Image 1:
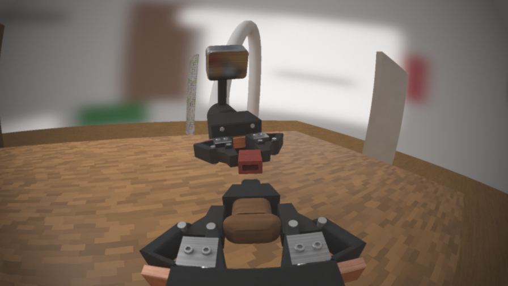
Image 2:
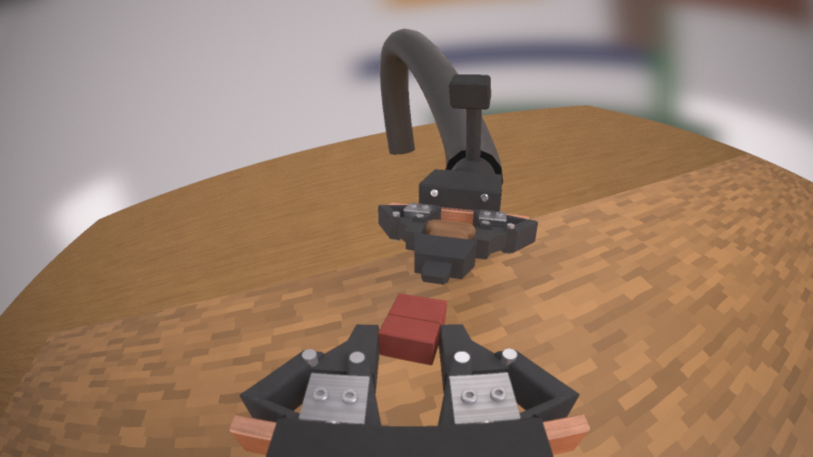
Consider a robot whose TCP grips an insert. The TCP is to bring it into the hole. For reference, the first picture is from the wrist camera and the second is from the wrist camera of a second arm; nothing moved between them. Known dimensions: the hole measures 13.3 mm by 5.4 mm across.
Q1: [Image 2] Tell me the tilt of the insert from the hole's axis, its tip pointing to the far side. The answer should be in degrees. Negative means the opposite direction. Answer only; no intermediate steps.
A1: 0
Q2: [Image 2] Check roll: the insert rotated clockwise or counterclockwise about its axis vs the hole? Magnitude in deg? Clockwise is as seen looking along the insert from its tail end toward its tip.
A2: 0°
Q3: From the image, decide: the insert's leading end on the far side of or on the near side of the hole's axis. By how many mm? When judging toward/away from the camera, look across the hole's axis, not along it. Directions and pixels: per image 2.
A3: 0.0 mm
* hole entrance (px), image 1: [250, 167]
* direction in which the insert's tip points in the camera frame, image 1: [-0.03, -0.35, 0.94]
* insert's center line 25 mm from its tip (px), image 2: [443, 254]
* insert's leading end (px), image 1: [250, 181]
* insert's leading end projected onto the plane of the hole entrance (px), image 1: [250, 167]
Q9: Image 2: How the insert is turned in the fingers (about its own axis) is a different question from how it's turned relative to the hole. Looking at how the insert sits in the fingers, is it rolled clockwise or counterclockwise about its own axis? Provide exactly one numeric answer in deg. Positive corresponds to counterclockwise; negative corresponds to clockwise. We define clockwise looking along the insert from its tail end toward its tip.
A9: 0
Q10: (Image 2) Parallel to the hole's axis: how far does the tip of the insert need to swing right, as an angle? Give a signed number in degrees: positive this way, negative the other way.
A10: 0
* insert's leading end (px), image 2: [433, 279]
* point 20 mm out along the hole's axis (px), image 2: [432, 281]
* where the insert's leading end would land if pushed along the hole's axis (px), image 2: [421, 308]
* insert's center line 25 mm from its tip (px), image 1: [251, 202]
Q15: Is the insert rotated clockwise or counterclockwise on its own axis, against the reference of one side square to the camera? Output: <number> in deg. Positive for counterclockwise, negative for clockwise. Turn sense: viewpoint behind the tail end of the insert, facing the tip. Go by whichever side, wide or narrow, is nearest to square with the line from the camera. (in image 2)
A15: -15
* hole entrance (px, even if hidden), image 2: [421, 308]
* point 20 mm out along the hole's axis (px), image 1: [250, 180]
